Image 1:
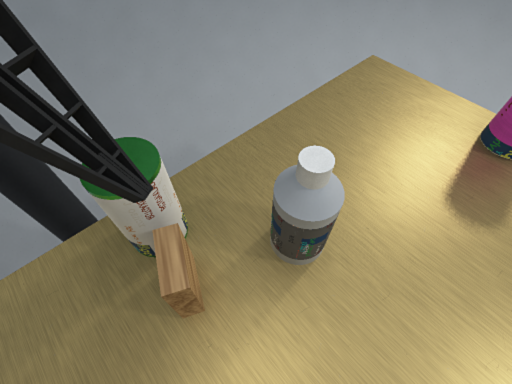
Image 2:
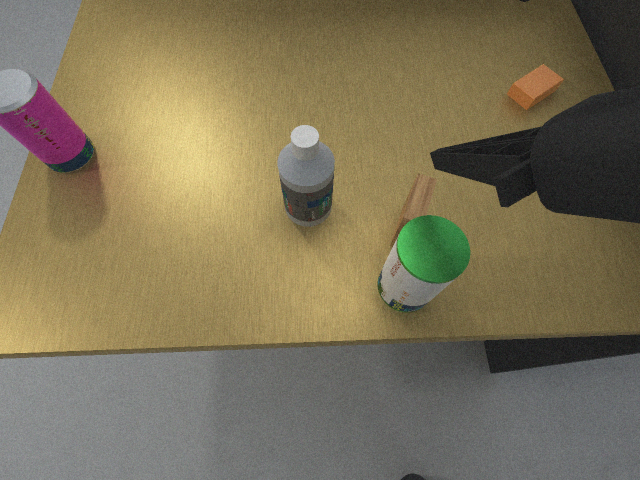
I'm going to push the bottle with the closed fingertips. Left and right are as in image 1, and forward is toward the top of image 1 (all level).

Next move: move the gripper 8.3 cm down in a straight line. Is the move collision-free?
No.
